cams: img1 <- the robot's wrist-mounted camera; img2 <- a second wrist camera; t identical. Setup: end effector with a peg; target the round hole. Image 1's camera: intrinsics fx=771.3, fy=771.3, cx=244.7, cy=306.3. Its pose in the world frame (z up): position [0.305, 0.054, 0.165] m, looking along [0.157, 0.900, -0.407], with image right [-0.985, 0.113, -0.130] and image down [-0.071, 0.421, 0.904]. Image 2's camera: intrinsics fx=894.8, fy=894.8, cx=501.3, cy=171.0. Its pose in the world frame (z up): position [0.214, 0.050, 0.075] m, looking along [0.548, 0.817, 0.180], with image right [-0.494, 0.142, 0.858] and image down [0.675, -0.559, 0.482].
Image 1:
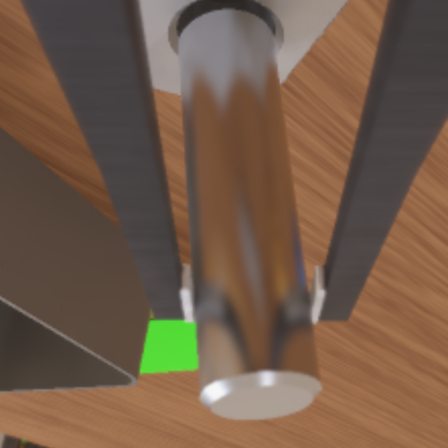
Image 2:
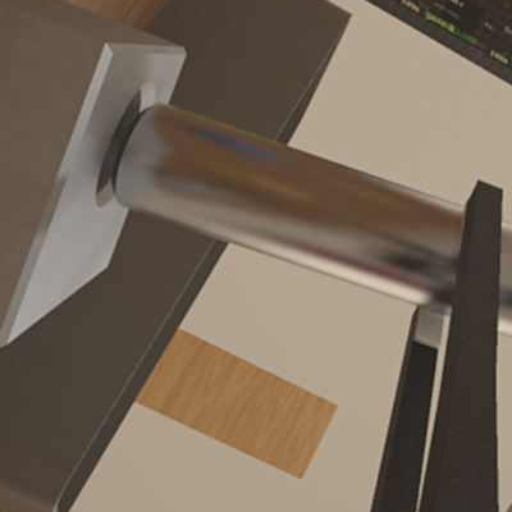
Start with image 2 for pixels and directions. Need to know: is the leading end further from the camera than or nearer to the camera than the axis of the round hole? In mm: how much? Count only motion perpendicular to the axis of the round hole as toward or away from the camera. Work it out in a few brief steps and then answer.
Image 2: leading end at [135, 151], round hole at [126, 144]
Image 1: leading end at [225, 41], round hole at [226, 37]
Let g be the gap along the axis, d the offset away from image 2's camera, and s the offset downward in image 2
s ≈ 0.8 mm
In image 2 it looks 1.9 mm out along the axis: 0.98 g + 0.21 d = 1.9
In image 1 it looks -0.1 mm across the axis (right is positive): -0.55 d - 0.84 s = -0.1
Solving: g = 2.2 mm, d = -1.0 mm
Answer: nearer, 1.0 mm
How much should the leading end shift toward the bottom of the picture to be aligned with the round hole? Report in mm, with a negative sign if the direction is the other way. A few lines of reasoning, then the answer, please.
Leading end at [135, 151], round hole at [126, 144]
Gap along the axis ≈ 2.2 mm
Pushed straight in, it lands at [123, 147]
Its miss has a component of 4.1 px toward the bottom of the picture
Scale that way ≈ 5.25 px/mm
Offset = 4.1 / 5.25 = 0.8 mm
Answer: -0.8
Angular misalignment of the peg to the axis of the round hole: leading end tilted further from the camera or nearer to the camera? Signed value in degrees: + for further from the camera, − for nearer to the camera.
+7
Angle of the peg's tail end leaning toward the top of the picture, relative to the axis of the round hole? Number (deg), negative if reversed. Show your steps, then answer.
Leading end at [135, 151]
50 mm back along its center line: [382, 236]
If it were straight, that would be at [380, 240]
The difference has a component of 5.1 px toward the top of the picture
At about 5.08 px/mm, that's 5.1 / 5.08 = 1.0 mm
Its tail end leans asin(1.0 / 50) = 1° that way, so its leading end points toward the bottom of the picture
Answer: +1
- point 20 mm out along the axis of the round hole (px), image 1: [225, 113]
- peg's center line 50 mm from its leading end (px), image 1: [244, 234]
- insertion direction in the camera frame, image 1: [0.00, -0.93, 0.36]
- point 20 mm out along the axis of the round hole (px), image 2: [227, 180]
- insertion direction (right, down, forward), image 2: [-0.92, -0.36, -0.17]
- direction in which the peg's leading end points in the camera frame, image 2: [-0.94, -0.33, -0.05]
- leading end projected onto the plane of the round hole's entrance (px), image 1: [225, 33]
